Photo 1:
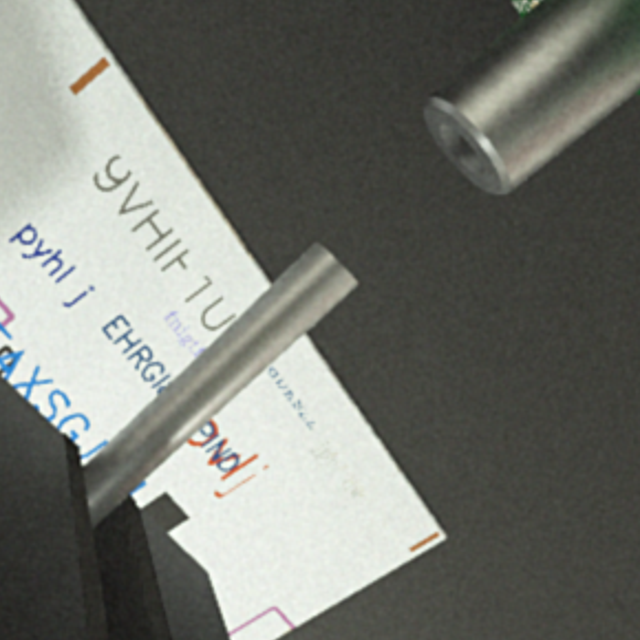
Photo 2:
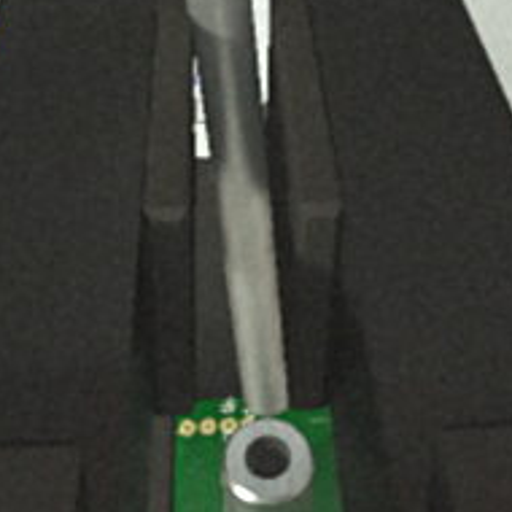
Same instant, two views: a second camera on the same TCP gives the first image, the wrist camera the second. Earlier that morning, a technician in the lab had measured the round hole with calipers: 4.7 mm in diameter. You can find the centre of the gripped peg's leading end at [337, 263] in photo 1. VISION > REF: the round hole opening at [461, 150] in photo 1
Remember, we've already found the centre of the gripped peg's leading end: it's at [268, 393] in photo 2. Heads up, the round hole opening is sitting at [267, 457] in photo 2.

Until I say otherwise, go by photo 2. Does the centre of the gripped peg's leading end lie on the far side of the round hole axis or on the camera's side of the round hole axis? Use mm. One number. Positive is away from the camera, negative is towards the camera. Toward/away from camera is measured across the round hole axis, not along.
-1
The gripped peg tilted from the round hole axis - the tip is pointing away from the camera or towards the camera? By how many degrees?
away, 1°
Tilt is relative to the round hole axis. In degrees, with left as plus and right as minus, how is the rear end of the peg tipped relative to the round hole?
+4°
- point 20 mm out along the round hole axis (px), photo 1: [242, 330]
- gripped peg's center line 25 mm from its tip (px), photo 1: [108, 478]
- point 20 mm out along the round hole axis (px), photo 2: [267, 318]
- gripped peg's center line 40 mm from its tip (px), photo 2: [224, 37]
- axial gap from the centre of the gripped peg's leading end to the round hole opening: 11 mm
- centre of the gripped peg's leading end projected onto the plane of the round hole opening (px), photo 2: [268, 469]
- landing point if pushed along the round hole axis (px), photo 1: [470, 153]
